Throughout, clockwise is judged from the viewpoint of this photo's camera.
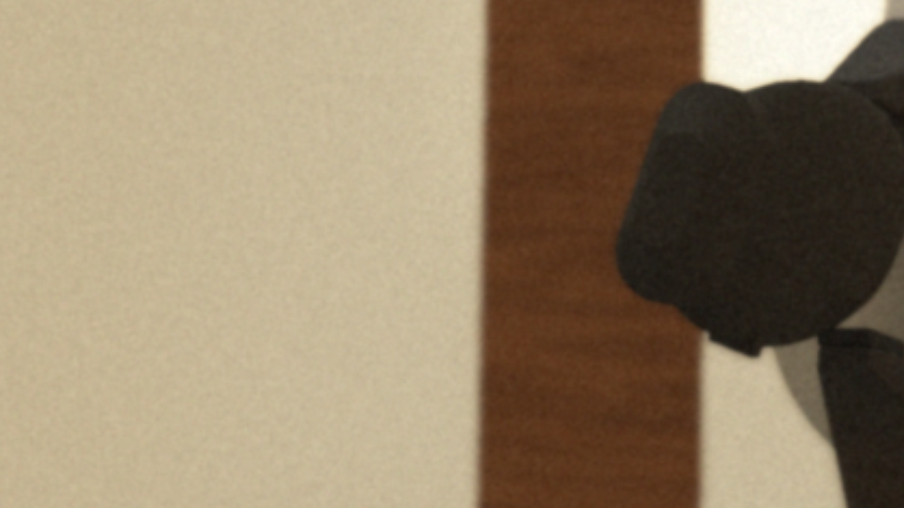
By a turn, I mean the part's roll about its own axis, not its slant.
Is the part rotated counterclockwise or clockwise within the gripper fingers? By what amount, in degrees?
clockwise, 20 degrees
